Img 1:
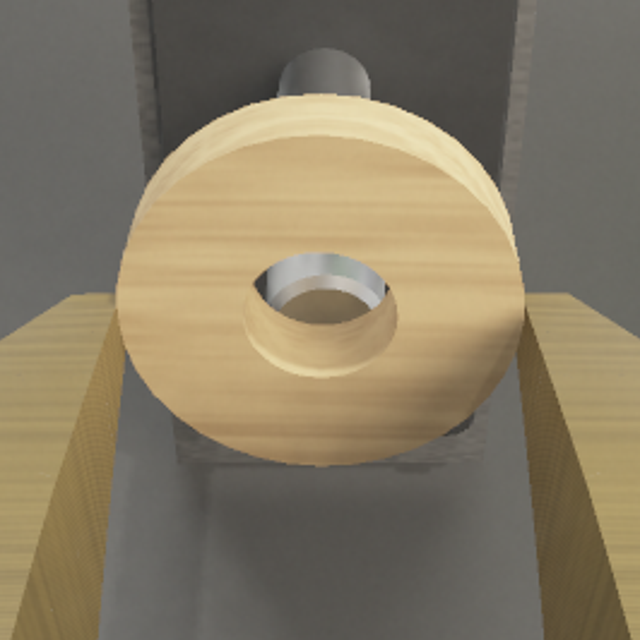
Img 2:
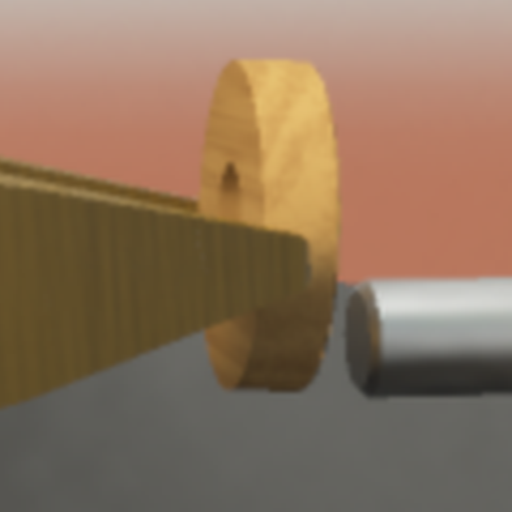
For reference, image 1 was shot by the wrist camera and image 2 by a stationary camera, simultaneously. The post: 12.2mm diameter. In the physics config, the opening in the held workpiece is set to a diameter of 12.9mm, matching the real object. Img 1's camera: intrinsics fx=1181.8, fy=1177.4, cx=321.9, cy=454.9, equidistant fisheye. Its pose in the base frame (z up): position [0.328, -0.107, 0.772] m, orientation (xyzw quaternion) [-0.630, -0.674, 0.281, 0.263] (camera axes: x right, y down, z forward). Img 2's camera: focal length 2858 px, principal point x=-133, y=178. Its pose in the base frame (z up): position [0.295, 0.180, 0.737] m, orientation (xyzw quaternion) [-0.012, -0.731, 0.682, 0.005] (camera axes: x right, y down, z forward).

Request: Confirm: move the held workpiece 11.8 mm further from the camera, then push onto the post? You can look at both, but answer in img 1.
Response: Yes. It's already straight, so go ahead.
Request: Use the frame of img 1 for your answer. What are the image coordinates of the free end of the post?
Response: x=325, y=330
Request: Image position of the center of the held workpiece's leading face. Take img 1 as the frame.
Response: x=322, y=266
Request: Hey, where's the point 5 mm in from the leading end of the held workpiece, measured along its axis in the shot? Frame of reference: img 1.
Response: x=320, y=299
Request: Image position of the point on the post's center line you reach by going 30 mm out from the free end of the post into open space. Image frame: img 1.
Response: x=327, y=564
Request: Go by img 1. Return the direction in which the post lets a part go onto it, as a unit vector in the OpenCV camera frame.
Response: [0.00, -0.70, 0.71]
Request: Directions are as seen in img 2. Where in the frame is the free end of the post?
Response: x=357, y=339
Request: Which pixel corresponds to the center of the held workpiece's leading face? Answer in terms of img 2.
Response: x=302, y=226
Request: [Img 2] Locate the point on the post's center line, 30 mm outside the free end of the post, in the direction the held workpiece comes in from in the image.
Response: x=70, y=345
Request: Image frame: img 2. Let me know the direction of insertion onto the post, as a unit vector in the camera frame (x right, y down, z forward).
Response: [1.00, -0.02, 0.09]
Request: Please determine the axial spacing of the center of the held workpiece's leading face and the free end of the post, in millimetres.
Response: 5.7
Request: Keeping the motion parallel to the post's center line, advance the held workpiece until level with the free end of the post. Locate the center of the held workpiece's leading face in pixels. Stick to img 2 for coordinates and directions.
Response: x=356, y=225
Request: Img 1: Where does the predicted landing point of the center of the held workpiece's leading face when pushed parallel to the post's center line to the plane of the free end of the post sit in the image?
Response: x=321, y=230
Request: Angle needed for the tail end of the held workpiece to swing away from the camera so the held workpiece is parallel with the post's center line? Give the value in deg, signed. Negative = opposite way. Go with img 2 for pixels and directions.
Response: -1
